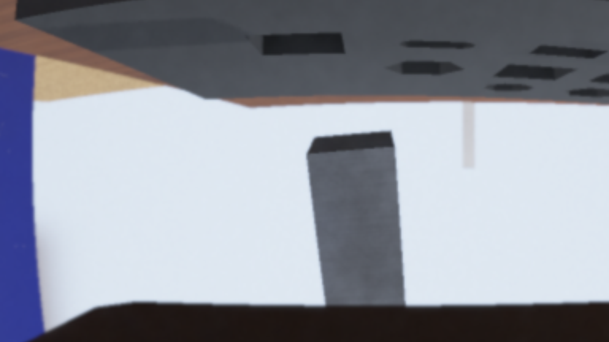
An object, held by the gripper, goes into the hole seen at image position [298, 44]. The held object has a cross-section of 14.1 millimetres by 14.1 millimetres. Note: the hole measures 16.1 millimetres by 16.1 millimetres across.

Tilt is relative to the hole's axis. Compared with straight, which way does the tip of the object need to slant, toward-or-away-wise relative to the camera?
Away from the camera
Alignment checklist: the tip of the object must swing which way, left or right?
right
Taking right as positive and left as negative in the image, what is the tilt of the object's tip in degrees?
-6.0°
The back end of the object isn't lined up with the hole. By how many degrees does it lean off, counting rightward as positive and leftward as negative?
+6.0°
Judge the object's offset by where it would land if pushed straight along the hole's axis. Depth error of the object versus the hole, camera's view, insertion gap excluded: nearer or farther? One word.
nearer
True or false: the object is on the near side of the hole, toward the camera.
True
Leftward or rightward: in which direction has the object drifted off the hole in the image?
Rightward
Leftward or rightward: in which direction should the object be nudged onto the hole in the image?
Leftward
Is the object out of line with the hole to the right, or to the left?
right
